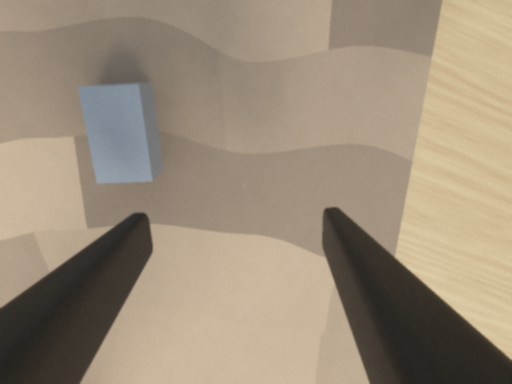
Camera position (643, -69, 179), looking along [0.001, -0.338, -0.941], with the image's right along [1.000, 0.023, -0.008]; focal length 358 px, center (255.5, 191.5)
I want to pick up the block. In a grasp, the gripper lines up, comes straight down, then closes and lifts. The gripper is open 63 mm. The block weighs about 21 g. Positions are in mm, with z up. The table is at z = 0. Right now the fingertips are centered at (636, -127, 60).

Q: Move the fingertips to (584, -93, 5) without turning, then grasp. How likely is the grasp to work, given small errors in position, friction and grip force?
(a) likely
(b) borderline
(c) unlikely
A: a

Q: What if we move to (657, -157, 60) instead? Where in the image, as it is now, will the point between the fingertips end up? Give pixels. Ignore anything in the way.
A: (288, 299)

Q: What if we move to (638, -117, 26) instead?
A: (244, 178)
